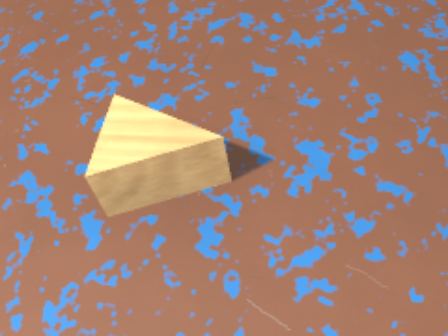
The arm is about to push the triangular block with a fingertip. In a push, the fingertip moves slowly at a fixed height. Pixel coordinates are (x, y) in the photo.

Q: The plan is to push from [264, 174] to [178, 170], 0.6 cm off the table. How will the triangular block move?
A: It slides along with almost no turn.
